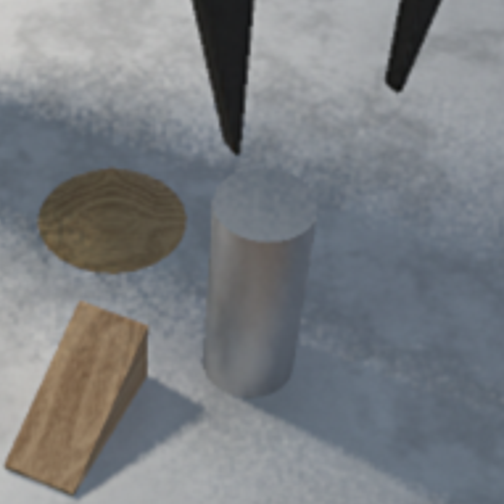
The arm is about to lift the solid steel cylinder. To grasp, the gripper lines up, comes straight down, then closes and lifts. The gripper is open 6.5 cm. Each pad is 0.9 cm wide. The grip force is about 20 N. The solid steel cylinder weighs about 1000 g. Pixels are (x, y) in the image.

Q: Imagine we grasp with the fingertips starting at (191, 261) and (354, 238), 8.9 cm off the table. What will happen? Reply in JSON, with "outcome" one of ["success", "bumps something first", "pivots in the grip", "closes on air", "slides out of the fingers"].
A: {"outcome": "slides out of the fingers"}
